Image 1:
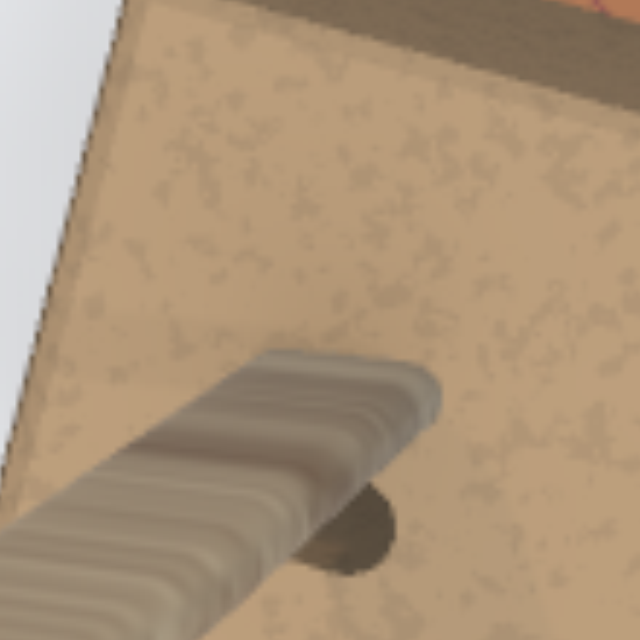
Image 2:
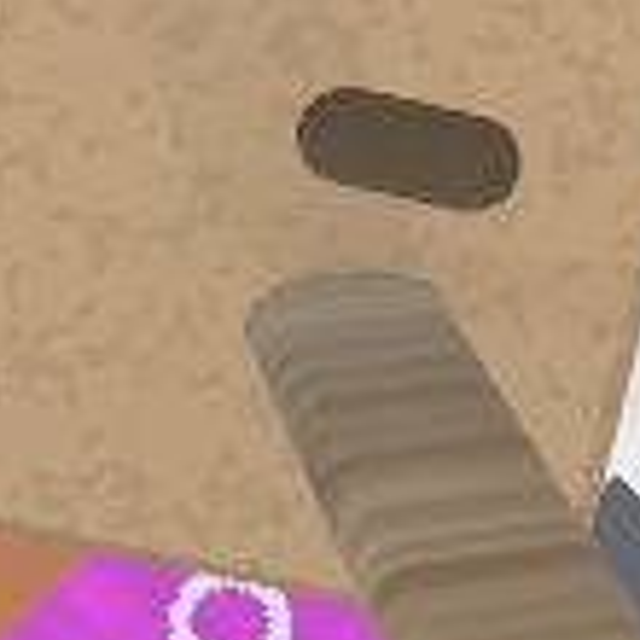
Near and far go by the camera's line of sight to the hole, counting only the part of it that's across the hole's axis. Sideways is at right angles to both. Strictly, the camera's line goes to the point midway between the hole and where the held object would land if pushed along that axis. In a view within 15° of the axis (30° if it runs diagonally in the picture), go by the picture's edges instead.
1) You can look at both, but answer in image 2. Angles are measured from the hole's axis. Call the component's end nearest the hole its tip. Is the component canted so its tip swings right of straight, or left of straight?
Left
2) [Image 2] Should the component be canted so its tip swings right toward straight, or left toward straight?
Right
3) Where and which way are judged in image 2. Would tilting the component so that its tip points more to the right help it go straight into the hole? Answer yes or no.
yes
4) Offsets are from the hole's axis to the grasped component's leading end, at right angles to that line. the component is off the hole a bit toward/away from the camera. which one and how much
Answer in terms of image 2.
away, 9.0 mm
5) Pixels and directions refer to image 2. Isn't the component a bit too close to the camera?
No
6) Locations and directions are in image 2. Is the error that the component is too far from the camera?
Yes
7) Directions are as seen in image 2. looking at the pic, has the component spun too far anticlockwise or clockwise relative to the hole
anticlockwise
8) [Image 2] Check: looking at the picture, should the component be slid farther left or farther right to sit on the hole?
Farther right
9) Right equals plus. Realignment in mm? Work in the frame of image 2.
1.3 mm
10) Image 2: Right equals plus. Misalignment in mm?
-1.3 mm
